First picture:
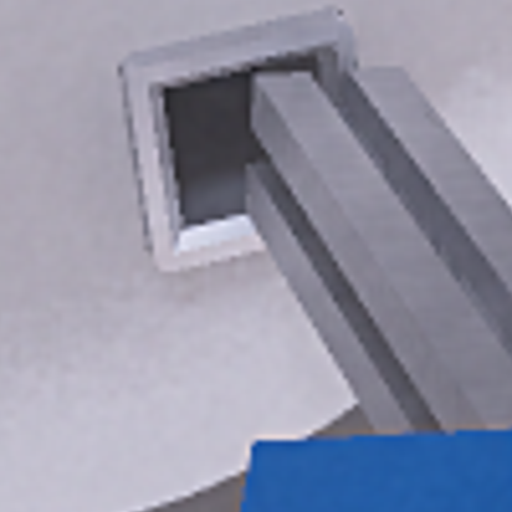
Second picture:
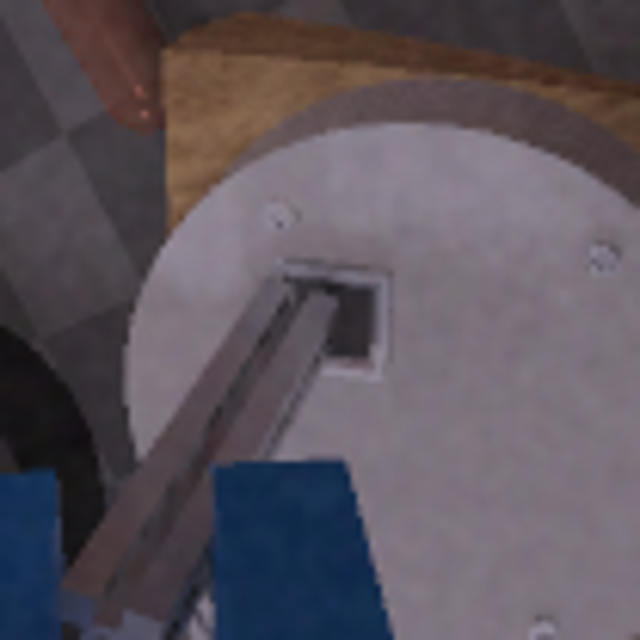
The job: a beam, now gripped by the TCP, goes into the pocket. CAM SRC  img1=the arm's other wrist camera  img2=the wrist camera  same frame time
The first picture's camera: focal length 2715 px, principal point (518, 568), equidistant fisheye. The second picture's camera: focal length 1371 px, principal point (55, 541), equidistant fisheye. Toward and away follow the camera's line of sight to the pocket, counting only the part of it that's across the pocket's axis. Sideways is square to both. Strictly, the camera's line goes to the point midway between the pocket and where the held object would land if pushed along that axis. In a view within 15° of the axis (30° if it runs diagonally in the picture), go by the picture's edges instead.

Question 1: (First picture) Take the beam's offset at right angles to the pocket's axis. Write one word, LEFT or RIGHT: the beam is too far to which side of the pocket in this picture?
RIGHT
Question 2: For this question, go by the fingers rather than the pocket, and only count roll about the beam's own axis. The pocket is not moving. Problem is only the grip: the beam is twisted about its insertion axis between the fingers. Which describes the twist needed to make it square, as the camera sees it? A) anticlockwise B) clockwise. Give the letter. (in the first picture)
A
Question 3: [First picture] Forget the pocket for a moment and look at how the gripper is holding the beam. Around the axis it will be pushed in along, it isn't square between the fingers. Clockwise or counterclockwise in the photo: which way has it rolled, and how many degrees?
clockwise, 10 degrees
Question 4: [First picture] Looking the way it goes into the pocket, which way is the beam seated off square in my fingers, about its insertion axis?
Clockwise
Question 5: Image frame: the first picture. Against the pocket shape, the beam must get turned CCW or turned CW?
CCW
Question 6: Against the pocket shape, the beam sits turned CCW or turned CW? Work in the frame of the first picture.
CW
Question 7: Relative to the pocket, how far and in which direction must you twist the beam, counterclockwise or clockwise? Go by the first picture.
Twist it 10° counterclockwise.
